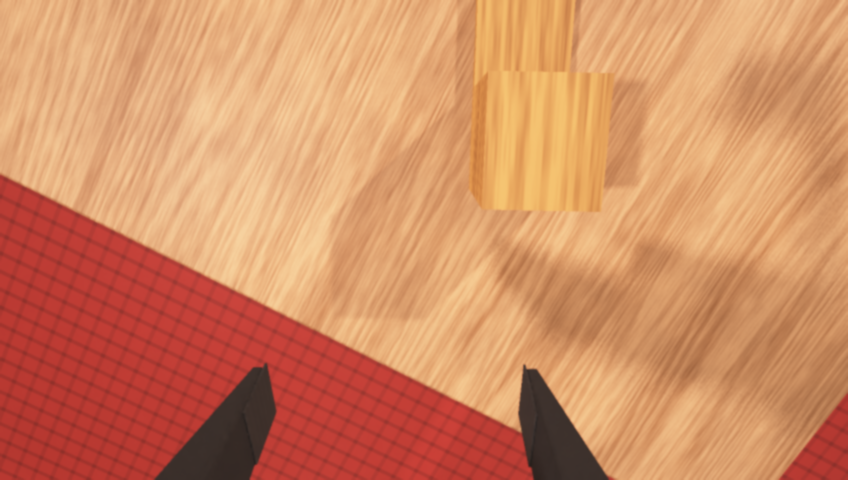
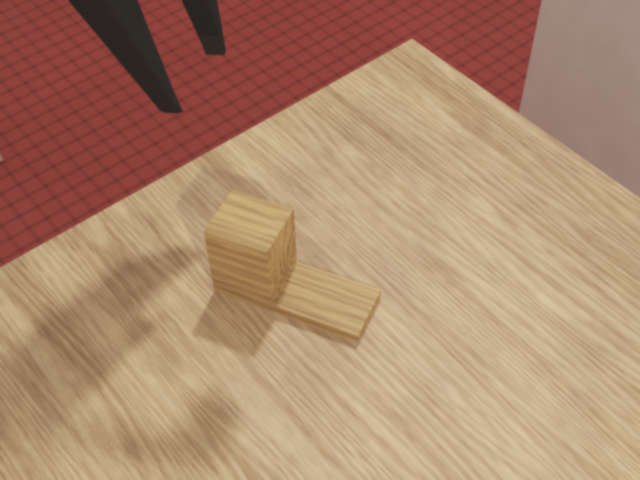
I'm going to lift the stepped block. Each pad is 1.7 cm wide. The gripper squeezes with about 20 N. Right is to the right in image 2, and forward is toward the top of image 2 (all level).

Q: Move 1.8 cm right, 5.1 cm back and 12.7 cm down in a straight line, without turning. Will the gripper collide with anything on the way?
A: Yes.
